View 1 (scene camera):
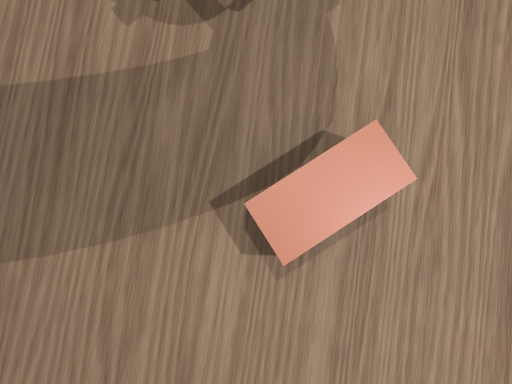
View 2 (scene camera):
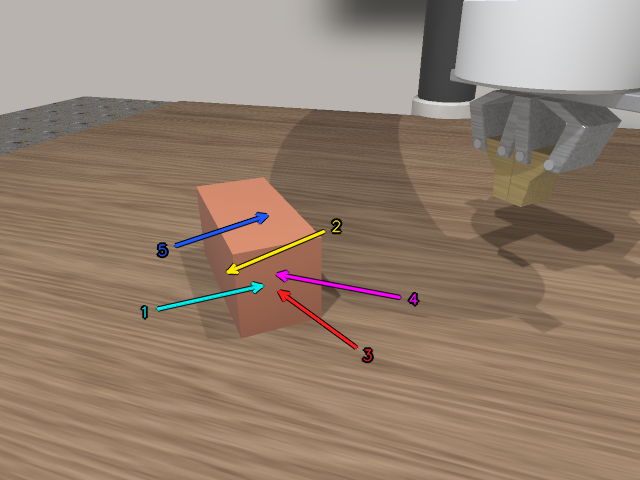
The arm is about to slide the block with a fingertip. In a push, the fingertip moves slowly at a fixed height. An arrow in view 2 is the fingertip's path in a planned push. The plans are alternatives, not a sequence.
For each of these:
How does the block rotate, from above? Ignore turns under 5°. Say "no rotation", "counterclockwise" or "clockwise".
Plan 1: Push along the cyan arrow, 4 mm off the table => counterclockwise
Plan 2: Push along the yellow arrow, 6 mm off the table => counterclockwise
